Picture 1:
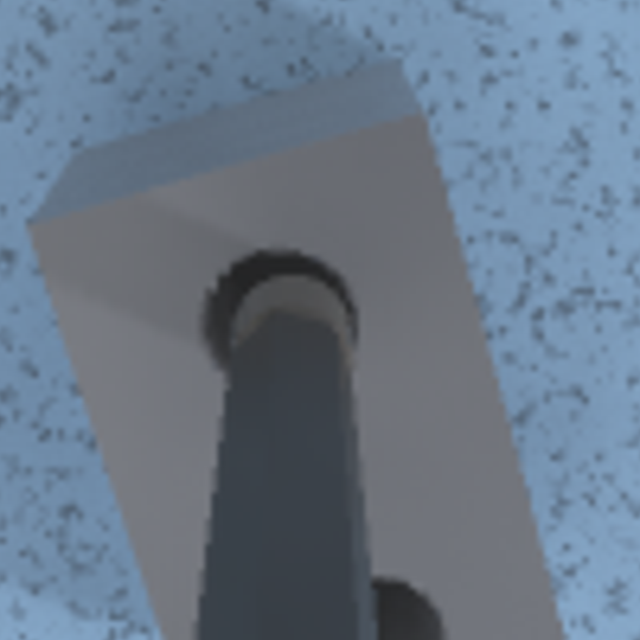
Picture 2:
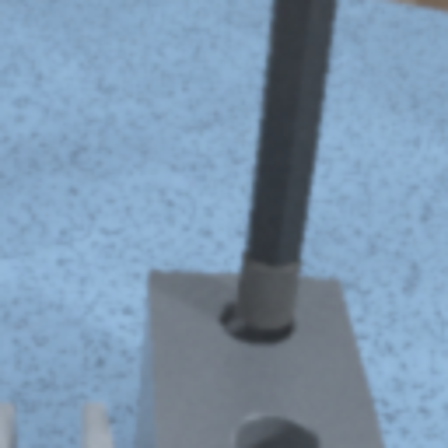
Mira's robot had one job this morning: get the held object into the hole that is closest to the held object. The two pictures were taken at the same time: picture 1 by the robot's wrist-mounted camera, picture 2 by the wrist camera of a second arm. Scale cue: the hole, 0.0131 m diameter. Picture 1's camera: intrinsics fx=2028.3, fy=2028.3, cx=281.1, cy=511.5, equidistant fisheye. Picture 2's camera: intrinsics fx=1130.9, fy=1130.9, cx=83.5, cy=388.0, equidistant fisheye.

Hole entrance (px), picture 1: [279, 325]
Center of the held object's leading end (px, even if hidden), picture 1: [292, 329]
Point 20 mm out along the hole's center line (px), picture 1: [278, 385]
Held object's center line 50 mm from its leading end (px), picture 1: [290, 517]
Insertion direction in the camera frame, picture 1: [0.00, -0.32, 0.95]
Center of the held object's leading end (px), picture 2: [263, 316]
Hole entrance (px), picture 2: [256, 321]
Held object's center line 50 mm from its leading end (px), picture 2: [299, 46]
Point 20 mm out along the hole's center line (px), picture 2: [270, 222]
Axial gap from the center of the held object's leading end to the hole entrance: 1.3 mm
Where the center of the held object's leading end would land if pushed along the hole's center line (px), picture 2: [262, 322]
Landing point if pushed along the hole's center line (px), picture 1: [292, 326]
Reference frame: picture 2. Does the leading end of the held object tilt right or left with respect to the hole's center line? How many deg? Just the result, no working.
0°
